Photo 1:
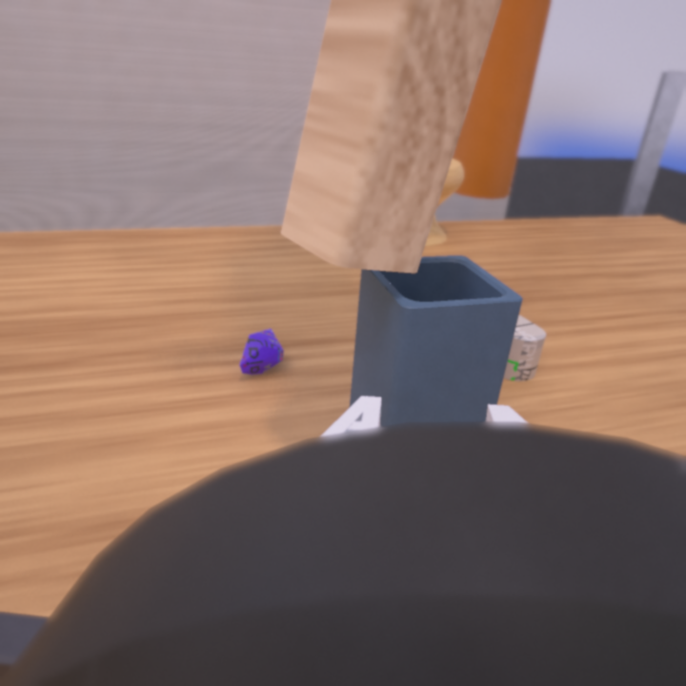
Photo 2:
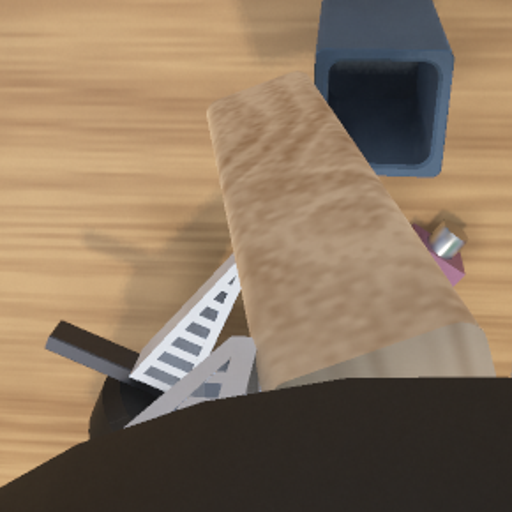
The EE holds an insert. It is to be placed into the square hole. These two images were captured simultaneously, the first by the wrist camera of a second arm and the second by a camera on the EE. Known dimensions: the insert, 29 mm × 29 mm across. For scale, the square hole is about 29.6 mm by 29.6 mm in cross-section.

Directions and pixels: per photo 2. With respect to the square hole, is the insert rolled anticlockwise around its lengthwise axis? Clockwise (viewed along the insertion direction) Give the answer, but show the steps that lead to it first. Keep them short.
Across its tip, its midline runs from (221, 154) to (322, 117)
Matched to the square hole, that would run from (217, 138) to (324, 133)
So it's rolled about 18° anticlockwise
Answer: Yes
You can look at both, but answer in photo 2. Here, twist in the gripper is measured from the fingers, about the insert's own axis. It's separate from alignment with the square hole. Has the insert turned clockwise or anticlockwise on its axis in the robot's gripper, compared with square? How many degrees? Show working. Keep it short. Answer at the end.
Across its tip, its midline runs from (221, 154) to (322, 117)
Square in the fingers, that would run from (217, 137) to (324, 134)
So it's rolled about 19° anticlockwise
Answer: 19 deg anticlockwise
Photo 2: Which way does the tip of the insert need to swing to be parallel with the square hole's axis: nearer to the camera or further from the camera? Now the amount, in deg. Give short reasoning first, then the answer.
If it were straight, the insert would be seen about 23° from end-on
It's seen about 20° from end-on
Its back end leans 23 - 20 = 3° nearer to the camera, so its tip points further from the camera
Answer: 3 deg nearer
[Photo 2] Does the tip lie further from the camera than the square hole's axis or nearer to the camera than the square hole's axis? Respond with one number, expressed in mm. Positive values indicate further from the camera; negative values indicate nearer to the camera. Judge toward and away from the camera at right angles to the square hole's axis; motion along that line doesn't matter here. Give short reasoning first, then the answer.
Photo 2: tip at (271, 135), square hole at (380, 115)
Photo 1: tip at (348, 252), square hole at (438, 277)
Let g be the gap along the axis, d the offset away from photo 2's camera, and s the offset to the right in photo 2
s ≈ -29.0 mm
In photo 2 it looks 1.7 mm out along the axis: 0.35 g + 0.92 d + 0.17 s = 1.7
In photo 1 it looks 3.5 mm out along the axis: 0.94 g - 0.31 d + 0.16 s = 3.5
Solving: g = 9.8 mm, d = 3.5 mm
Answer: 3.5
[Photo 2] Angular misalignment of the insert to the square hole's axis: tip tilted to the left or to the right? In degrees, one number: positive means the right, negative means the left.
-12
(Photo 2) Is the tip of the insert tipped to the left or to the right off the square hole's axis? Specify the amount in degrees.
12 deg left
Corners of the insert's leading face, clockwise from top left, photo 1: (275, 230), (358, 240), (423, 273), (335, 267)
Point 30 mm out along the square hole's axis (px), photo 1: (454, 173)
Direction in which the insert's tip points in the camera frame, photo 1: [-0.25, 0.90, 0.35]
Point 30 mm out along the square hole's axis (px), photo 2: (384, 159)
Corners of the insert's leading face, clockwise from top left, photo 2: (202, 105), (306, 66), (337, 164), (238, 200)
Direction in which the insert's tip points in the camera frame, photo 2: [-0.11, -0.46, 0.88]
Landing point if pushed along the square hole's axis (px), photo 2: (274, 122)
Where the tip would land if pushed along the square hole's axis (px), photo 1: (346, 286)
